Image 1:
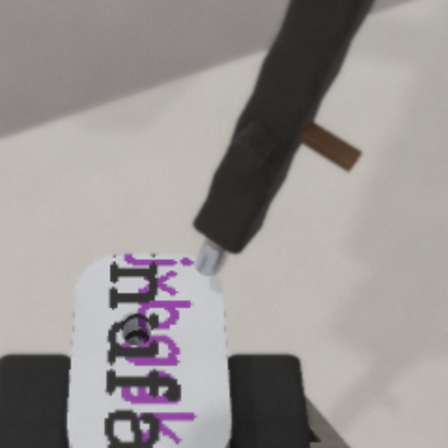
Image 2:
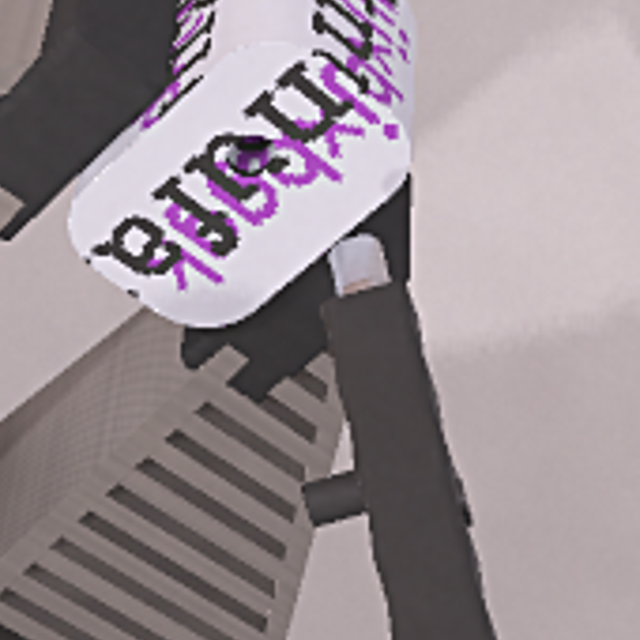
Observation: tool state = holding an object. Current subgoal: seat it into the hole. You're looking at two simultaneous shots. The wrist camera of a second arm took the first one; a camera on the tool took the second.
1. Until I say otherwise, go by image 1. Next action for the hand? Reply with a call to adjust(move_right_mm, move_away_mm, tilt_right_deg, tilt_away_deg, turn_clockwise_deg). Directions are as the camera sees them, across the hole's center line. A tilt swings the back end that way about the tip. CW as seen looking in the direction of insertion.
adjust(-7.2, -3.4, -15, -2, -33)
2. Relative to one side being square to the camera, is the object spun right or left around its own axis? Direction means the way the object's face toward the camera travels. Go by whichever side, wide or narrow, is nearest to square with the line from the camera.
left
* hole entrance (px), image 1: (137, 328)
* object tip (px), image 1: (209, 263)
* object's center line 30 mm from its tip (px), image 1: (316, 34)
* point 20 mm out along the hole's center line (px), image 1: (135, 197)
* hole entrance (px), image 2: (251, 158)
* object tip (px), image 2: (355, 250)
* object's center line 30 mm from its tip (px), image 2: (437, 604)
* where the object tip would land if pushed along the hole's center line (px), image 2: (358, 193)
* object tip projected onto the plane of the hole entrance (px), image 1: (206, 303)
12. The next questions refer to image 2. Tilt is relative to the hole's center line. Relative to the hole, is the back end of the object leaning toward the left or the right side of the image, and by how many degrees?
Toward the right side, 13 degrees
